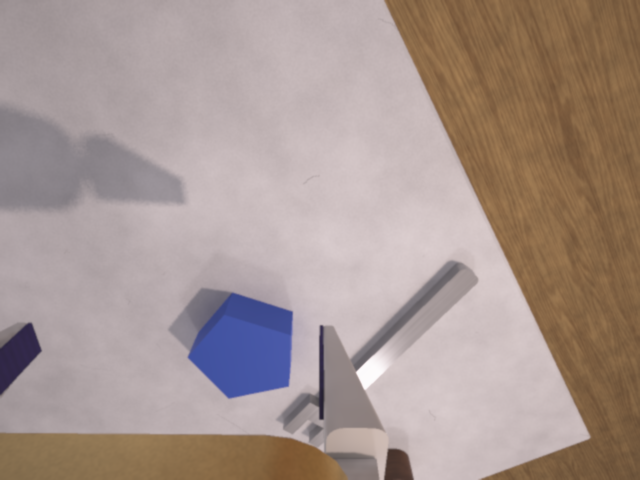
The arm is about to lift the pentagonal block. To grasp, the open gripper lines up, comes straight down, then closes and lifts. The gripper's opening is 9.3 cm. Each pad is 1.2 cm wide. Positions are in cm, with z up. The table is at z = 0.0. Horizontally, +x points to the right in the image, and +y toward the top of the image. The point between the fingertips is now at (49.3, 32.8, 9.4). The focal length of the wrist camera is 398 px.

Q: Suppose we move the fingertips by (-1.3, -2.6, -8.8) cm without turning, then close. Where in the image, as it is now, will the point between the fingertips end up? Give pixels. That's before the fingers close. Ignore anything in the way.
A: (212, 273)

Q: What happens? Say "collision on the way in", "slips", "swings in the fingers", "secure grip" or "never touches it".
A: never touches it

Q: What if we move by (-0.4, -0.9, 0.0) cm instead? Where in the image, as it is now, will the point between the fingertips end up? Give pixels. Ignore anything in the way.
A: (170, 358)

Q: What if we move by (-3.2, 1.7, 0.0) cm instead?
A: (68, 295)
